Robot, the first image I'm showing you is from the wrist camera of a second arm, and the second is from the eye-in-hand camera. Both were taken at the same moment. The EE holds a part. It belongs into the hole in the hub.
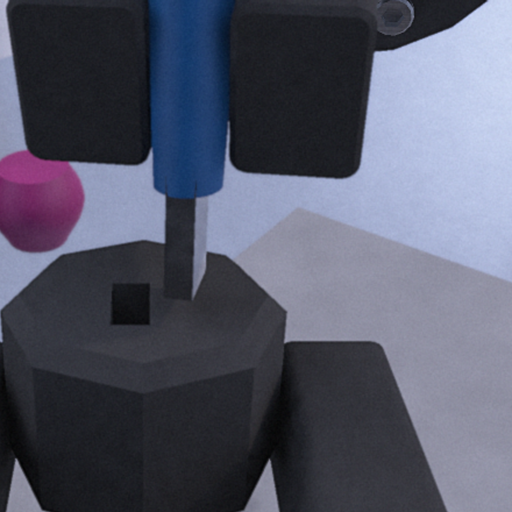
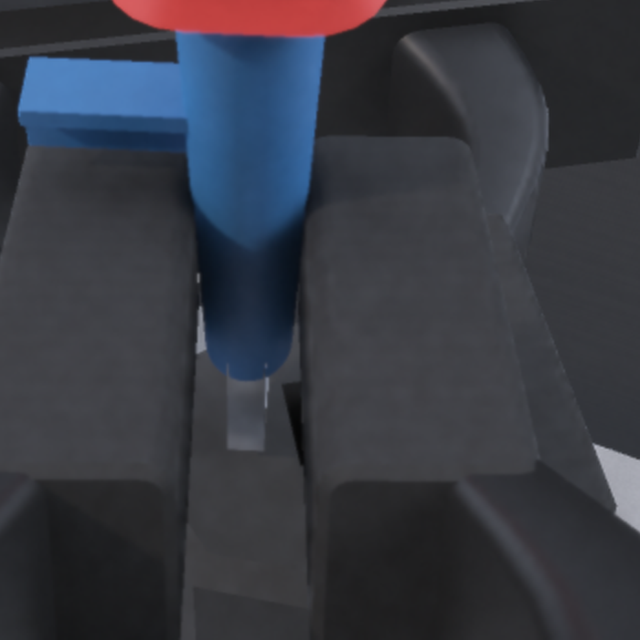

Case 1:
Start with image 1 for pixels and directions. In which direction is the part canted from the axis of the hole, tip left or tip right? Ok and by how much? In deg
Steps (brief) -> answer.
Tip at [185, 284]
20 mm back along its center line: [192, 31]
If it were straight, that would be at [191, 36]
The difference has a component of 1.6 px right
At about 14.04 px/mm, that's 1.6 / 14.04 = 0.1 mm
Its rear end leans asin(0.1 / 20) = 0° that way
Answer: 0°
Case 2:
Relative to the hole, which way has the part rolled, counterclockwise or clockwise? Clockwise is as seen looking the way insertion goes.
Clockwise
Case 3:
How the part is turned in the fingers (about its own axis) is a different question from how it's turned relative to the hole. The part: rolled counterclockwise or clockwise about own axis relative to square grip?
Clockwise
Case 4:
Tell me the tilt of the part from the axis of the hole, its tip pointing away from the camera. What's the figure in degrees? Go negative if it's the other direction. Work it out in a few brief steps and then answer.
If it were straight, the part would be seen about 61° from end-on
It's seen about 66° from end-on
Its rear end leans 66 - 61 = 5° away from the camera, so its tip points toward the camera
Answer: -5
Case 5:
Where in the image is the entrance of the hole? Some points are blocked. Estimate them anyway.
[130, 303]
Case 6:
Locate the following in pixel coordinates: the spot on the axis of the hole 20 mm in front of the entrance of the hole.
[129, 60]
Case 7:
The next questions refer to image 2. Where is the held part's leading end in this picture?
[248, 412]
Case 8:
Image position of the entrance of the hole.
[313, 420]
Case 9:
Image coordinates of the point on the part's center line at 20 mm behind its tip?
[249, 218]
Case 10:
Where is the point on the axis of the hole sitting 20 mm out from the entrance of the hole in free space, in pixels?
[322, 211]
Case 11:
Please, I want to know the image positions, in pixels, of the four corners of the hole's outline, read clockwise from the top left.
[281, 384], [326, 377], [347, 459], [300, 466]
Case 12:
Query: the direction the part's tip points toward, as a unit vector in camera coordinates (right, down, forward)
[-0.02, 0.69, 0.73]
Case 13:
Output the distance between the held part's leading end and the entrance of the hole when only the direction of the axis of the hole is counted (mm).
1.8
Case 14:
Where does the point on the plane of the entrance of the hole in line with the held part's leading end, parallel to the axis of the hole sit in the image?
[248, 429]
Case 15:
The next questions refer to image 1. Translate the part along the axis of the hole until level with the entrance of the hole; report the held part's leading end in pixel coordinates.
[184, 304]
